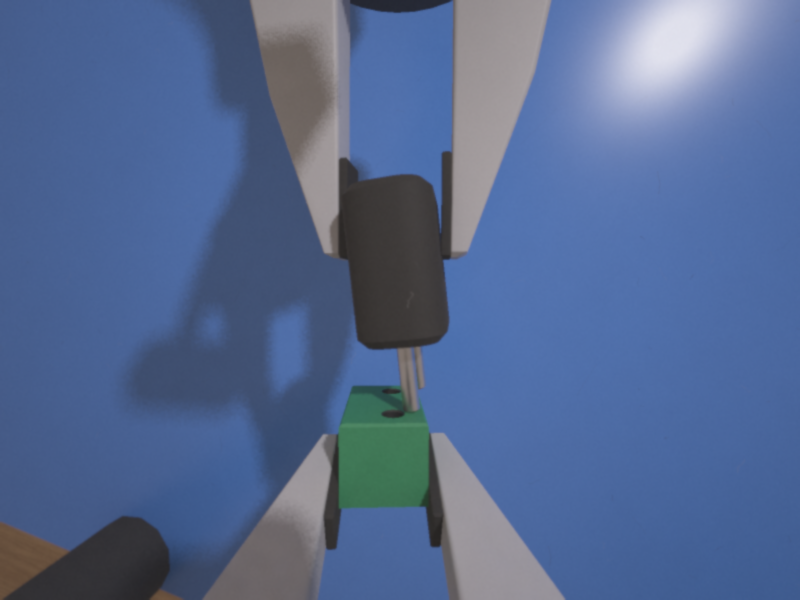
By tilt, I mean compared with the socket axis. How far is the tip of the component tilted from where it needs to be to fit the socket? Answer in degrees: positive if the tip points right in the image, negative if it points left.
+6.4°
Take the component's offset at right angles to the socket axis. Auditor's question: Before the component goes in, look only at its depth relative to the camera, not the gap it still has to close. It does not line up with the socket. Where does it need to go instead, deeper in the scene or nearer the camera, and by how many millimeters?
Nearer the camera, 2 mm
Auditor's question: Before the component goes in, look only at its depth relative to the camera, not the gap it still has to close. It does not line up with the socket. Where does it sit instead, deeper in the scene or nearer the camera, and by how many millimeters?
Deeper in the scene, 2 mm
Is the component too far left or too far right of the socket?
right
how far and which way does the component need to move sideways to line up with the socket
7 mm left
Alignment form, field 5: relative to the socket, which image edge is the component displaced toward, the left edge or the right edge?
Right edge
